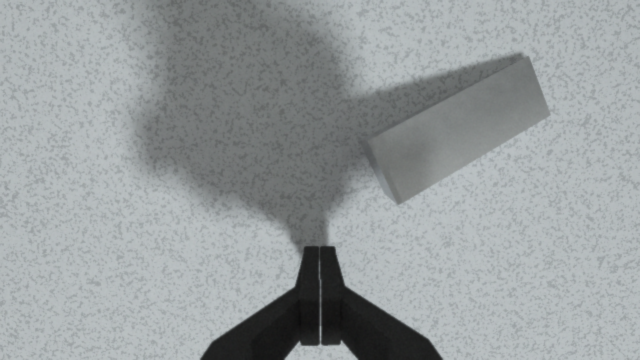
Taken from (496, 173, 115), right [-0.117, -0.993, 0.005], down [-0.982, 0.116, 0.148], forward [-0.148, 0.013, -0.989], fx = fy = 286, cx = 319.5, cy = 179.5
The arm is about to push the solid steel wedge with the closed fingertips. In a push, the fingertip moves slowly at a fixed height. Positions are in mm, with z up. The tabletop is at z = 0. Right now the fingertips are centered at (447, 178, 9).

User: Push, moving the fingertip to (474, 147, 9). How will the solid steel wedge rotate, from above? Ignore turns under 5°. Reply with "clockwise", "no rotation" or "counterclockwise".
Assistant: no rotation
